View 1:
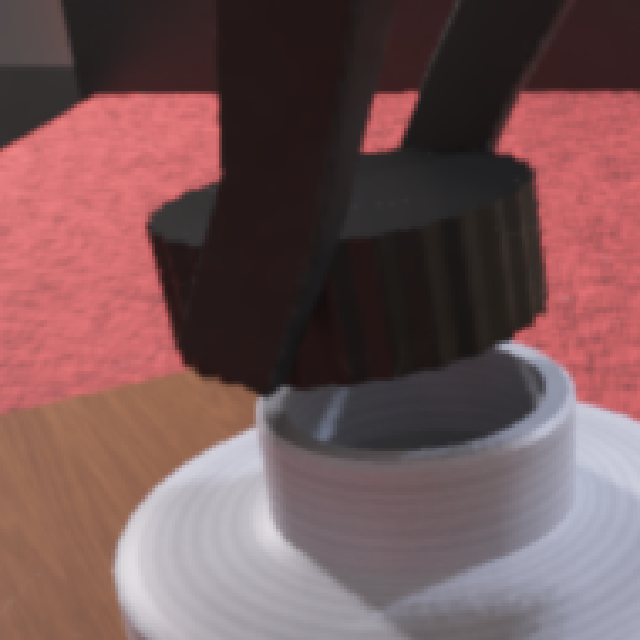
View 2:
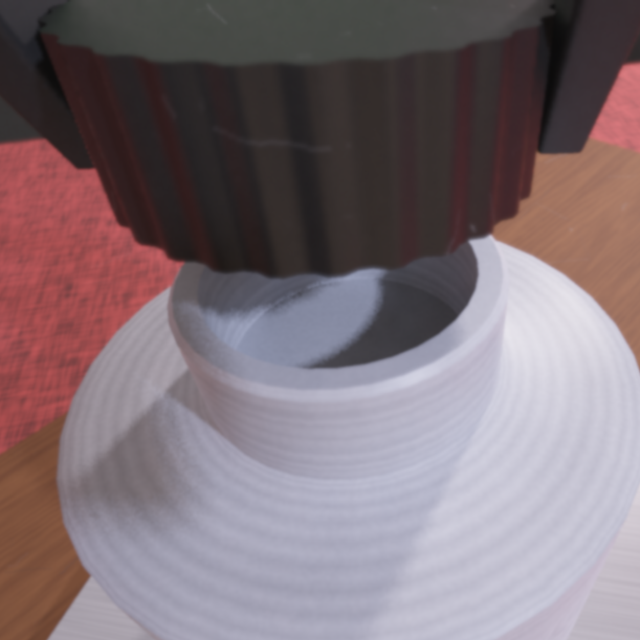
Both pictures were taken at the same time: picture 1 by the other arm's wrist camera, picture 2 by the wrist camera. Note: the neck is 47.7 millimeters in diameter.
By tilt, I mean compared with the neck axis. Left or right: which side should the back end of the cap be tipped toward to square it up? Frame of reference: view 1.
Right
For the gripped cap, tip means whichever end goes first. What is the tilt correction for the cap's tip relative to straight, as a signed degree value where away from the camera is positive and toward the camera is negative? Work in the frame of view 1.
+3.5°
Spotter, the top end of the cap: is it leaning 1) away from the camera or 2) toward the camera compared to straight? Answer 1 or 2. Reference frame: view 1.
1
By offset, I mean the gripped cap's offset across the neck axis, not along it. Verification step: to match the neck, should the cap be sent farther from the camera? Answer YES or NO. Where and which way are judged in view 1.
NO
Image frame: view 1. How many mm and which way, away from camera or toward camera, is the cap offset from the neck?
2.6 mm away from the camera.
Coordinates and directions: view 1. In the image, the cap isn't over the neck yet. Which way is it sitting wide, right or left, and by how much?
Left, 6.4 mm
